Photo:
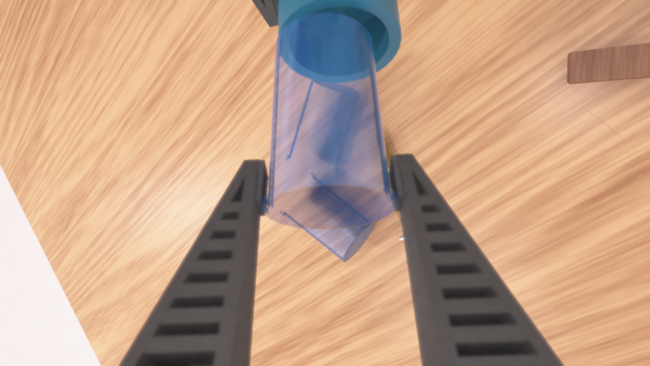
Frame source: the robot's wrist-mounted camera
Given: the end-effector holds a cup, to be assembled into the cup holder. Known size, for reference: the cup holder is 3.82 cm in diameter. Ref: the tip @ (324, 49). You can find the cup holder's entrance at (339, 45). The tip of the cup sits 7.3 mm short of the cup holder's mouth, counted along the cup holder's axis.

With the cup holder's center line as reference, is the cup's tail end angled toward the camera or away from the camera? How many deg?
0°
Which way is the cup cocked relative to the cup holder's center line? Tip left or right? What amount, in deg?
0°
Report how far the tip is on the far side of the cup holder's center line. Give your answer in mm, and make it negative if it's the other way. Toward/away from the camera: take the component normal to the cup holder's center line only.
-6.2
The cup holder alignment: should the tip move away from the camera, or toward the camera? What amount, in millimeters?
Away, 6.2 mm
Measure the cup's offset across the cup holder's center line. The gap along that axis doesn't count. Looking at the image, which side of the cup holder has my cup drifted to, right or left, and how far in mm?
Left, 5.9 mm
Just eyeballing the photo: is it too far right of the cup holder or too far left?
It's too far left.
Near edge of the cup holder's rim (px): (338, 6)
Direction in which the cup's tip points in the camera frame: [-0.03, -0.92, 0.39]
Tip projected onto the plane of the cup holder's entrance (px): (323, 34)
